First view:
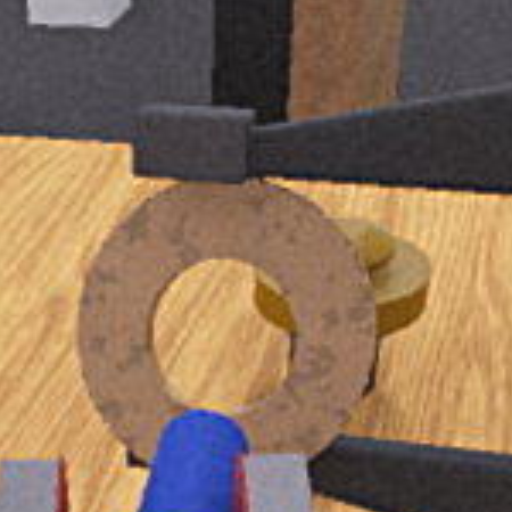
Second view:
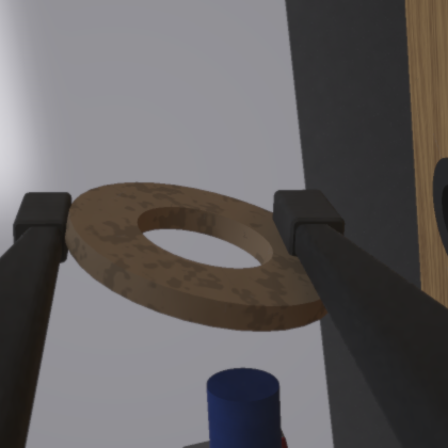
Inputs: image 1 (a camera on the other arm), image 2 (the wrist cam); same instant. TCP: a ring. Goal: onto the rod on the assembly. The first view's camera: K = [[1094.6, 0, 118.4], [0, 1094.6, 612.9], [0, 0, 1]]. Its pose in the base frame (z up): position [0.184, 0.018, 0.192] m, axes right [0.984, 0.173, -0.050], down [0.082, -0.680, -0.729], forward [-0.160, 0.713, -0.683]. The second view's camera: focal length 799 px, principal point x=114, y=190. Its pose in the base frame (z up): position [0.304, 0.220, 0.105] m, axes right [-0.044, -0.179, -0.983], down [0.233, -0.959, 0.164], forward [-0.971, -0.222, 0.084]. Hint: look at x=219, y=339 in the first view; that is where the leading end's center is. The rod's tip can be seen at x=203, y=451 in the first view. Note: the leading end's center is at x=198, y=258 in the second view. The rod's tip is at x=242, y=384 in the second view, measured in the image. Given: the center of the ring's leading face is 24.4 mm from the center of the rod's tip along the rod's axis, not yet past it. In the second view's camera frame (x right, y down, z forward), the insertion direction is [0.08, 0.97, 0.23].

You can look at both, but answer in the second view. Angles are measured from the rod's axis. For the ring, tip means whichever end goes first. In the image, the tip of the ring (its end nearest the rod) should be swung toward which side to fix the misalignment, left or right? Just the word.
right

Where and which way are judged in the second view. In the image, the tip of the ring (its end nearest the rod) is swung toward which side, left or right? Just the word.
left

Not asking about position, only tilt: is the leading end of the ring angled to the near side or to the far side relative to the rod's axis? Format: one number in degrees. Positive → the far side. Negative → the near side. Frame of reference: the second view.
6

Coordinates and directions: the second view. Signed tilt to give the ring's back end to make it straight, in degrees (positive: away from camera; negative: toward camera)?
+6°

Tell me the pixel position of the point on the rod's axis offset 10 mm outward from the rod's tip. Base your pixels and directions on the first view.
x=211, y=419

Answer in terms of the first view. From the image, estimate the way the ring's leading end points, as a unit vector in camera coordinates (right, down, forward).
[-0.29, 0.35, -0.89]

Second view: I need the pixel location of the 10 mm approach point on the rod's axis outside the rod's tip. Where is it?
x=240, y=333

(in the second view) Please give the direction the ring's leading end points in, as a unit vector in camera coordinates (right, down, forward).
[-0.19, 0.92, 0.34]

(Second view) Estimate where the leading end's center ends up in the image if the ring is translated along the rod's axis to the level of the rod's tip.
x=206, y=384

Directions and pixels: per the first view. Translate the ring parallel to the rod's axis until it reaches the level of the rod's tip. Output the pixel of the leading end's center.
x=201, y=409

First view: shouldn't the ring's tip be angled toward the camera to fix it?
no

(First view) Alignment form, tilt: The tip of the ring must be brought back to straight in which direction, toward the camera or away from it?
The tip must be brought back 15° away from the camera.
